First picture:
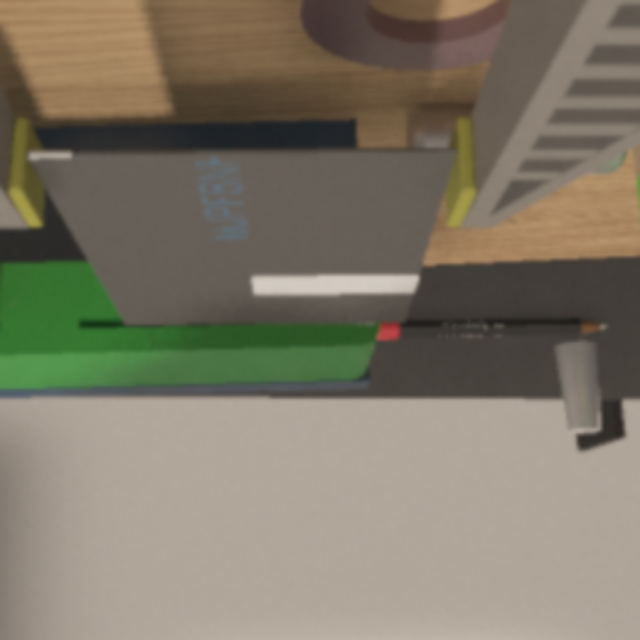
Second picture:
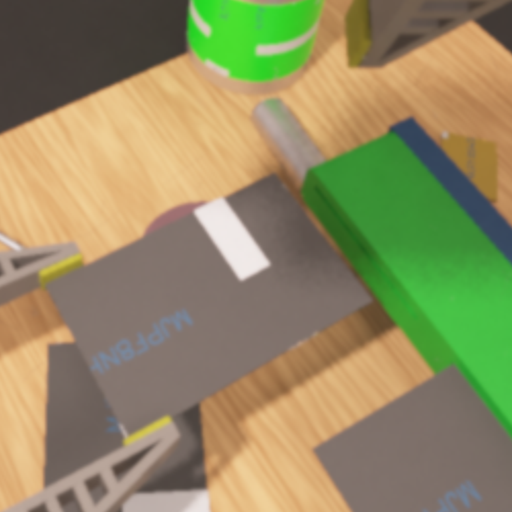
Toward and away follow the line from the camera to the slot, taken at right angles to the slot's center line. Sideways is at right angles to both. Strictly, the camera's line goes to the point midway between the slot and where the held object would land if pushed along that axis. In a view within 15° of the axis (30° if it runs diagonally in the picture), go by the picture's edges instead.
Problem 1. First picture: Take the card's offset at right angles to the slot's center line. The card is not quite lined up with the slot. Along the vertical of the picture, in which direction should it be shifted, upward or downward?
Upward
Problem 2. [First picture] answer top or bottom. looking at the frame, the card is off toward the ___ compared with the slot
bottom
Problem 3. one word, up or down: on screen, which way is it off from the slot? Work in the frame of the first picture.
down
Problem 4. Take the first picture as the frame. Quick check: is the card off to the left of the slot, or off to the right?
It's off to the right.
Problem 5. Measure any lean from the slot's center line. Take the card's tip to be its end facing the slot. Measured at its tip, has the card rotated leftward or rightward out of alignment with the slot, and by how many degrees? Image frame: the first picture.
Rightward, 2°
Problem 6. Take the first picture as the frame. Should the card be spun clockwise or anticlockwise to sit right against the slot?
anticlockwise
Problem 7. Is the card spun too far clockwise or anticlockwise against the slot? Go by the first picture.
clockwise
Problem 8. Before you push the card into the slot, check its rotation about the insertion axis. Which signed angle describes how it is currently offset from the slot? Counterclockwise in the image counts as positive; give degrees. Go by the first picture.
-2°
